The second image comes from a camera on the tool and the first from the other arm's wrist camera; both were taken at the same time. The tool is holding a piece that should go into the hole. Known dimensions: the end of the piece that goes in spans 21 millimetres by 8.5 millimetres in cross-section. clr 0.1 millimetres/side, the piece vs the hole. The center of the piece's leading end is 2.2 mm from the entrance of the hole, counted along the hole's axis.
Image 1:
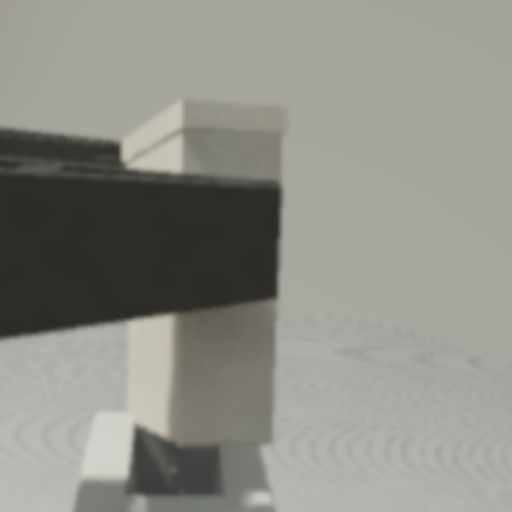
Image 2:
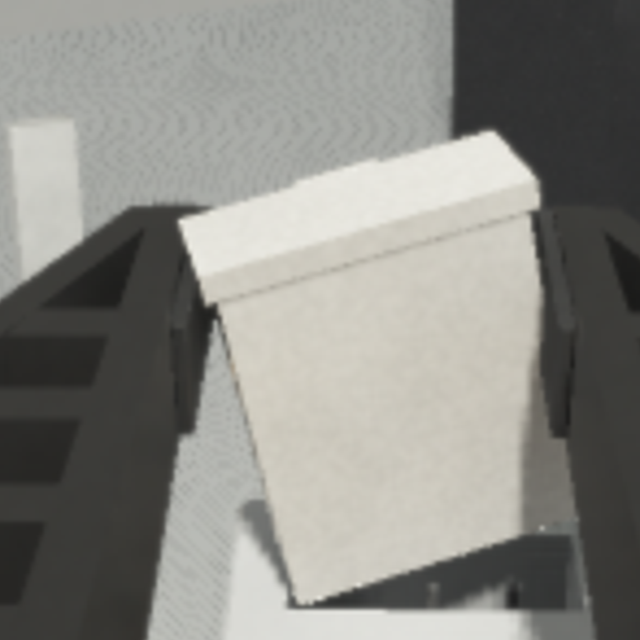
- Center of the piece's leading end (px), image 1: (194, 431)
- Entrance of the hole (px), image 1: (174, 456)
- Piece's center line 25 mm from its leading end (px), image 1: (197, 153)
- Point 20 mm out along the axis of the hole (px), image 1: (175, 240)
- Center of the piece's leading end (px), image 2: (423, 530)
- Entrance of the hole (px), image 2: (433, 570)
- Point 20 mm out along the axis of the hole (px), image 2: (439, 336)
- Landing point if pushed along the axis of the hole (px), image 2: (423, 554)
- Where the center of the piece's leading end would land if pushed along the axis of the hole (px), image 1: (193, 453)

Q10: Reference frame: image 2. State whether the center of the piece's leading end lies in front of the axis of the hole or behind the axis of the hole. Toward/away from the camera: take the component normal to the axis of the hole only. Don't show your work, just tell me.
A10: Behind

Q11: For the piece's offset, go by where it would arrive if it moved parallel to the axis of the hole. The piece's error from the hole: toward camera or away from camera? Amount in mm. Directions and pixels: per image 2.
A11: Away from camera, 1.8 mm.

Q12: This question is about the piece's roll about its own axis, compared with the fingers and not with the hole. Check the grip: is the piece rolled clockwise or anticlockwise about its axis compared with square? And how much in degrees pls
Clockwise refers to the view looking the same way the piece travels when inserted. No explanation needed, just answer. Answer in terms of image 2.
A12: Anticlockwise, 15°

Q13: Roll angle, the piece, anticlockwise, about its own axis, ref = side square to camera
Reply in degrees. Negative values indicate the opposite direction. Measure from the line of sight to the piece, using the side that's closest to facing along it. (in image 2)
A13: 9

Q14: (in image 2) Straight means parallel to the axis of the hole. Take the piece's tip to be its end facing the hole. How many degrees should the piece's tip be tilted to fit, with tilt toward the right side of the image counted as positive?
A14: -11°

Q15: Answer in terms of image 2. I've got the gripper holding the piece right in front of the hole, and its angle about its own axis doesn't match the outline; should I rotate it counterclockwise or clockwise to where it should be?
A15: Rotate it 15° clockwise.

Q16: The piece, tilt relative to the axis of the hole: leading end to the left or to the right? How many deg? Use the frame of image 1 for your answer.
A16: 0°
